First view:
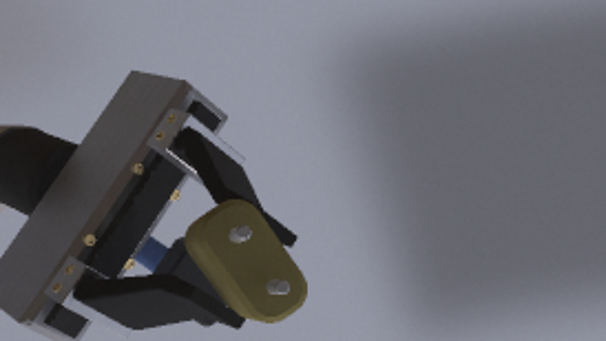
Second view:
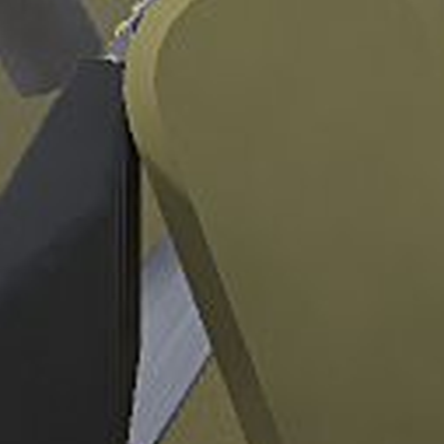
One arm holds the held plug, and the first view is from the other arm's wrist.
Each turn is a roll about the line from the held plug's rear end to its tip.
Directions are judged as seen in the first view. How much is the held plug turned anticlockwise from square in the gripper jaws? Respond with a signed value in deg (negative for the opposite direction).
-22.7
